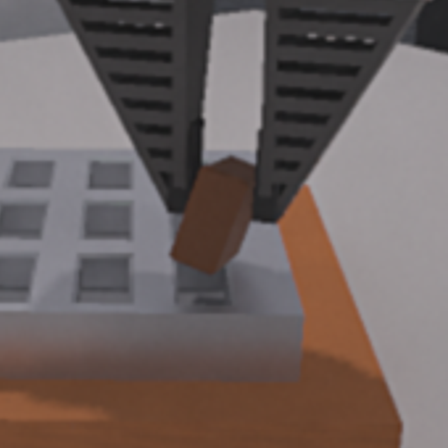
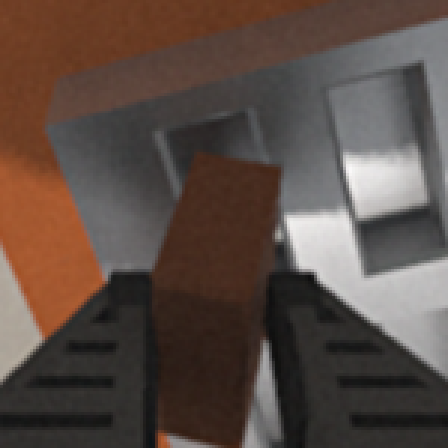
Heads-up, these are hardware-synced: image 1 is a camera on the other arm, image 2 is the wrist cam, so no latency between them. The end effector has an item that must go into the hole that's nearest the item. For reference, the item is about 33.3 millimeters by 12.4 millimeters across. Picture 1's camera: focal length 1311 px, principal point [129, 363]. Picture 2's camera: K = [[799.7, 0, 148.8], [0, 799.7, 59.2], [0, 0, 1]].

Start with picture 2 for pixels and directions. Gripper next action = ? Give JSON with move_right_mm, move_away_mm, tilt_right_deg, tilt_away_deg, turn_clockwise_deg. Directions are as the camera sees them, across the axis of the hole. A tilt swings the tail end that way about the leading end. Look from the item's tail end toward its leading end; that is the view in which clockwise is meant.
{"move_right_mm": 0.0, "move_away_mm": 0.0, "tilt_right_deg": 18, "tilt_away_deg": -8, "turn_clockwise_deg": -17}
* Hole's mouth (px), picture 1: [203, 278]
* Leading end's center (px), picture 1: [203, 257]
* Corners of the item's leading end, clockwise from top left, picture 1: [171, 259], [198, 241], [233, 256], [210, 275]
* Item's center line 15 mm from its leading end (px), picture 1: [224, 204]
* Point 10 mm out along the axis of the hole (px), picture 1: [204, 242]
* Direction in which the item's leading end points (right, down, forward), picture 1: [-0.33, 0.89, 0.31]
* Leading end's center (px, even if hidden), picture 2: [236, 236]
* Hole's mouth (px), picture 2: [232, 215]
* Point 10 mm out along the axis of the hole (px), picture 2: [239, 253]
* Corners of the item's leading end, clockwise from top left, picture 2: [204, 153], [276, 166], [264, 310], [202, 296]
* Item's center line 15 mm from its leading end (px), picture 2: [215, 313]
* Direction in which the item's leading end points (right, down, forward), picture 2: [0.28, -0.54, 0.79]
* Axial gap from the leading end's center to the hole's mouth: 0.0057 m
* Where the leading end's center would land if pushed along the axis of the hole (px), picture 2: [232, 215]
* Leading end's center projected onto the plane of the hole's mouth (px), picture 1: [203, 278]

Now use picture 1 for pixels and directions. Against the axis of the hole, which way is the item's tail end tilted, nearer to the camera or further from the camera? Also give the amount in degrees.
Further, 7 deg

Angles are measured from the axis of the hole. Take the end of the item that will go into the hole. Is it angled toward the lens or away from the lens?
Toward the lens
